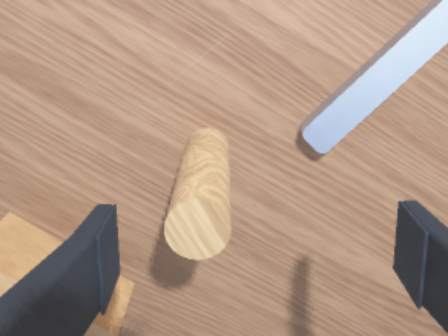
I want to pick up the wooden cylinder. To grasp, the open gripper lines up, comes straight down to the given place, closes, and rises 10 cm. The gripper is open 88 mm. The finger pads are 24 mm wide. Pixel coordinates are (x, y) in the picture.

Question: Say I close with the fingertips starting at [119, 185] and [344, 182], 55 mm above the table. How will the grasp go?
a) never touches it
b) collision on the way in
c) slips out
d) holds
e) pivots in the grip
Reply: d
